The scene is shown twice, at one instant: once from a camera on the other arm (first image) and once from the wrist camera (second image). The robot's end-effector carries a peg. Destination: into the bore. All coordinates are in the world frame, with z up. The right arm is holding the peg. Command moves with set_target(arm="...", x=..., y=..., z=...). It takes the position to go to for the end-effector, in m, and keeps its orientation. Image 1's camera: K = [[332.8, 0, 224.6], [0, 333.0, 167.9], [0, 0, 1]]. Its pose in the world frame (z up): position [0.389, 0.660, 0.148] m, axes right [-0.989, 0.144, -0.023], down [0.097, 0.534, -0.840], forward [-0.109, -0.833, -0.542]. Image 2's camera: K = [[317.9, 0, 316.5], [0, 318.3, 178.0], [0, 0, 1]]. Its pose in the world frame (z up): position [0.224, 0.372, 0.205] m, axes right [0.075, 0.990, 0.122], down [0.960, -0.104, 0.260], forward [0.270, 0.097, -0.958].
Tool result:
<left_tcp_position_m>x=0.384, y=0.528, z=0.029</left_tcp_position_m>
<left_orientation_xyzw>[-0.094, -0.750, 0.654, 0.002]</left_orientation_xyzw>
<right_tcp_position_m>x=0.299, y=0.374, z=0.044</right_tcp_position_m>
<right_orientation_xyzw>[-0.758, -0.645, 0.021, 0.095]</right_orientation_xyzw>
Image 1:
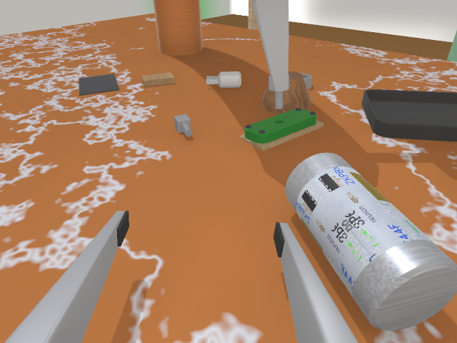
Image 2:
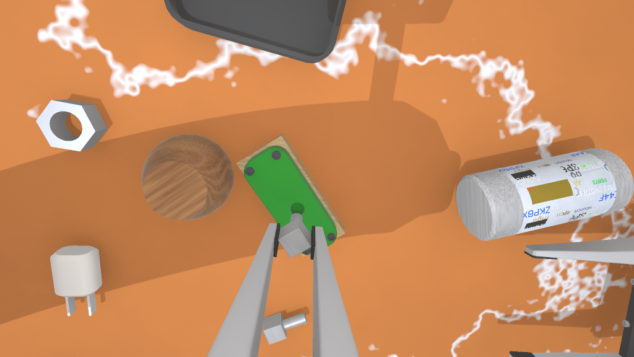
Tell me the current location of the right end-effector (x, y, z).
x=0.299, y=0.374, z=0.044

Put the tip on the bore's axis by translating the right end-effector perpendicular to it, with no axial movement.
set_target(arm="right", x=0.299, y=0.374, z=0.044)

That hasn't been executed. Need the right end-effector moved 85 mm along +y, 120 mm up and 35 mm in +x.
set_target(arm="right", x=0.334, y=0.459, z=0.164)
